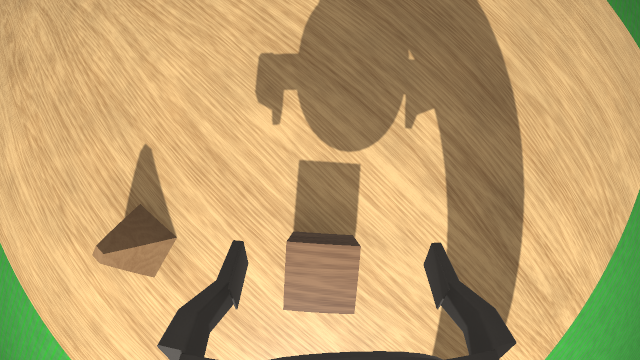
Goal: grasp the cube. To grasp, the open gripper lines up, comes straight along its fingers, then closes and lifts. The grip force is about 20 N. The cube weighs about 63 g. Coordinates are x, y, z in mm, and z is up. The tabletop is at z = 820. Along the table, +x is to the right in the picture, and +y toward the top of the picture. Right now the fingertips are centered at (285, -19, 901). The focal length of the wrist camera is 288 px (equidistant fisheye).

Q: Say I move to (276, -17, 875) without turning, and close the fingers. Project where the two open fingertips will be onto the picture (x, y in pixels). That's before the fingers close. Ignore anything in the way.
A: (241, 240) and (398, 243)

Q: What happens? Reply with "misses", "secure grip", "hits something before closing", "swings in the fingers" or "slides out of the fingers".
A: misses

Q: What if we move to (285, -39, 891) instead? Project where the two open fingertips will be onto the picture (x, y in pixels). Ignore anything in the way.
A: (252, 283) and (418, 284)

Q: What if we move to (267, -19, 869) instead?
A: (231, 241) and (382, 245)

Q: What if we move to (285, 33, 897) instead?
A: (247, 154) and (425, 158)

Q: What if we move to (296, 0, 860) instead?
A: (278, 211) and (422, 213)

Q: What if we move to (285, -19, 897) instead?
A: (247, 251) and (424, 252)

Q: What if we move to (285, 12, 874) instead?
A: (256, 194) and (413, 197)

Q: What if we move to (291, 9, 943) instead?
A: (232, 203) and (480, 206)

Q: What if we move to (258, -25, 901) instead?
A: (199, 262) and (378, 269)
